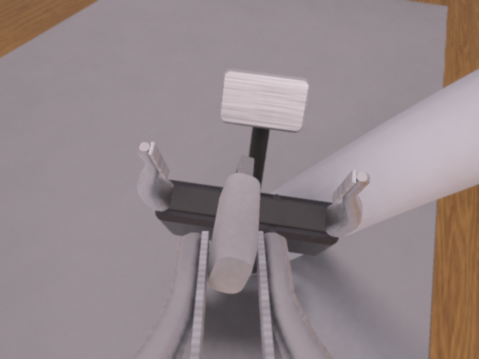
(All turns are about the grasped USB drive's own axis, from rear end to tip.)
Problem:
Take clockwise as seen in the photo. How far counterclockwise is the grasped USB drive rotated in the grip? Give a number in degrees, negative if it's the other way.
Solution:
-17
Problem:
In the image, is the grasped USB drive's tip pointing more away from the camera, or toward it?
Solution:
Away
